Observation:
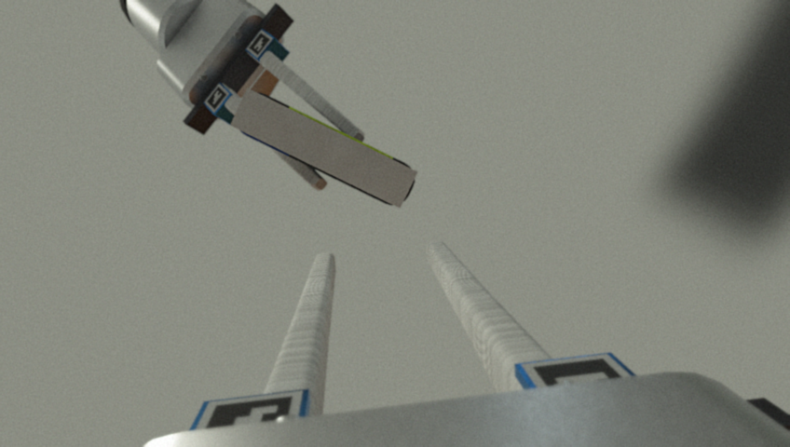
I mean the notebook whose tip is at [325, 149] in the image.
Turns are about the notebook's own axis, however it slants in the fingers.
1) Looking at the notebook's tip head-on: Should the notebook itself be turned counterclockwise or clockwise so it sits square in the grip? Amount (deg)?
Clockwise, 14°
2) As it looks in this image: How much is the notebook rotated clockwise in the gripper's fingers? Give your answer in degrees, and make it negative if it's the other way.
-14
